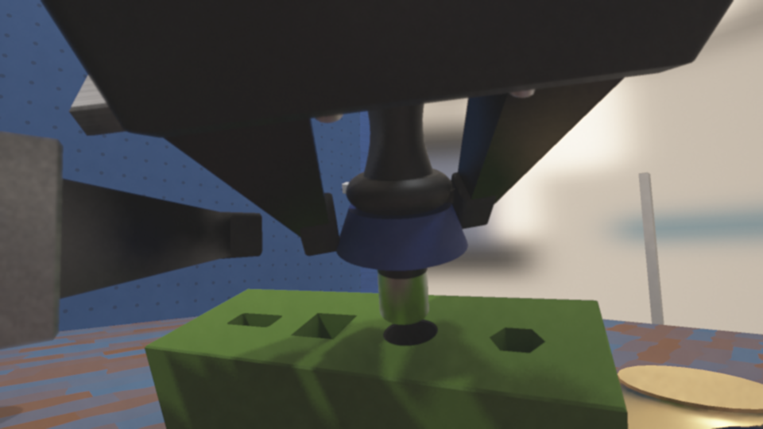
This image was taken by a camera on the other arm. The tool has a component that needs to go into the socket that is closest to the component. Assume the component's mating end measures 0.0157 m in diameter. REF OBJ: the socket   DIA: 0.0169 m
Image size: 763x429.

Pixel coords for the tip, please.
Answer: (404, 311)
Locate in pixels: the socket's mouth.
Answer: (410, 331)
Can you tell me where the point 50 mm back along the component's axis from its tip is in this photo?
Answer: (397, 156)
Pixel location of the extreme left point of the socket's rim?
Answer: (384, 334)
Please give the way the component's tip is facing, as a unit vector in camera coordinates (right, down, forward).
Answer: [0.05, 0.96, 0.27]
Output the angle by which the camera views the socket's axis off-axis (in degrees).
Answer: 63°
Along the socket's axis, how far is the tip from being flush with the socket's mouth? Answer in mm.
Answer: 7.7 mm
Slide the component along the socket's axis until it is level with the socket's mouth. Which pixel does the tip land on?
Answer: (407, 333)
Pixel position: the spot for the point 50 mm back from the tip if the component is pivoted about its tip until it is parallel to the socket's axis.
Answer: (382, 156)
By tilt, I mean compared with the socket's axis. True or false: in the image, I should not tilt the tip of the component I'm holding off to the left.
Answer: True
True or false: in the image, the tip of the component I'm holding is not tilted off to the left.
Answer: False
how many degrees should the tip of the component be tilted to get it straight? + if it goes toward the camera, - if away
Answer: +6°
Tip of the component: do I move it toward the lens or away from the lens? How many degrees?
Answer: Toward the lens, 6°
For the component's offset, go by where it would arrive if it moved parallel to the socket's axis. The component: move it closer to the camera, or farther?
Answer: Farther
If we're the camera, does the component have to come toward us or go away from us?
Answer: away from us
